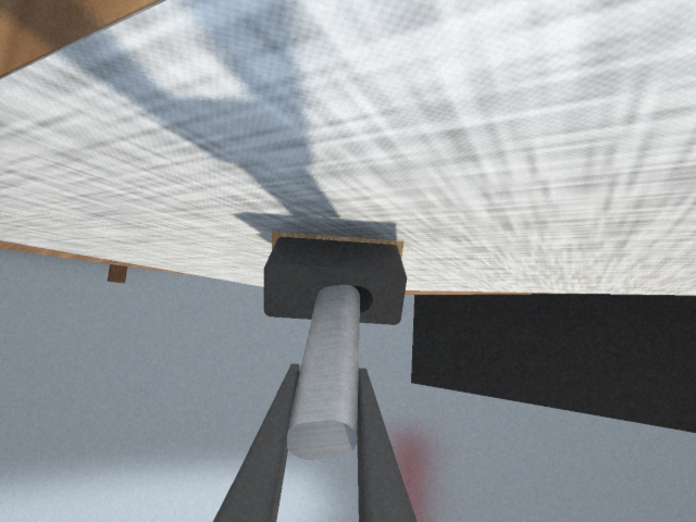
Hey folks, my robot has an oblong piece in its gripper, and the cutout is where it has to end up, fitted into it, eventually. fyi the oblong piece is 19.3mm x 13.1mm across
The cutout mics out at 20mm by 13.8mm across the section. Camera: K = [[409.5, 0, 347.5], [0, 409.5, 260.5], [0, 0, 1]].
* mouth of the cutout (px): (350, 299)
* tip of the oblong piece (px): (338, 298)
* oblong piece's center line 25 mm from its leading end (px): (334, 329)
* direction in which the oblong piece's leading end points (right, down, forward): [0.04, -0.39, 0.92]
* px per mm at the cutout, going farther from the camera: 1.9
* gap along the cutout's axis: 0.40 cm
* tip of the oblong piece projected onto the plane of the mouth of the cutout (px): (338, 294)
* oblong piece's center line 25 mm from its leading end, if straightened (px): (336, 330)
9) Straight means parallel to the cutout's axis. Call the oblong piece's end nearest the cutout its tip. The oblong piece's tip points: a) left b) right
b
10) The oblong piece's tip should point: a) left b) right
a
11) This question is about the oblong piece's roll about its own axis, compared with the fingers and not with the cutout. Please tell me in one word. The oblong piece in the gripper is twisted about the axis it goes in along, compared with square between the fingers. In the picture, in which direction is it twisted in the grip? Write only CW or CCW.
CCW
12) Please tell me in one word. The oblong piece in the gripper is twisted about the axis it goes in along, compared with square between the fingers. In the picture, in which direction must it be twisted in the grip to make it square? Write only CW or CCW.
CW
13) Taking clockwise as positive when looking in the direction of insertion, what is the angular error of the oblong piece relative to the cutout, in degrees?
-14°
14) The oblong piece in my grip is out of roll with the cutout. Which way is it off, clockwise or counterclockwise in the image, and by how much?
Counterclockwise, by 14°.
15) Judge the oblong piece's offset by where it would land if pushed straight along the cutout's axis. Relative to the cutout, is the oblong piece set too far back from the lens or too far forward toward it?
Too far forward toward the lens, 2.4 mm.
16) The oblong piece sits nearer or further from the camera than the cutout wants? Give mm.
Nearer, 2.4 mm.
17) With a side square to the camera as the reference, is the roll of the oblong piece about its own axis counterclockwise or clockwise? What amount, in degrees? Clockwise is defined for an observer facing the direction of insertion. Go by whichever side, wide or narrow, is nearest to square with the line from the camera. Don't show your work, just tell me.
16° counterclockwise
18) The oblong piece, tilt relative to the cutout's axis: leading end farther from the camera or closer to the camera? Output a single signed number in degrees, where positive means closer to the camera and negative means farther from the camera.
0
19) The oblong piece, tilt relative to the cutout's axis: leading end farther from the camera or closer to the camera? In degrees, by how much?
0°
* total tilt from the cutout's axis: 2°
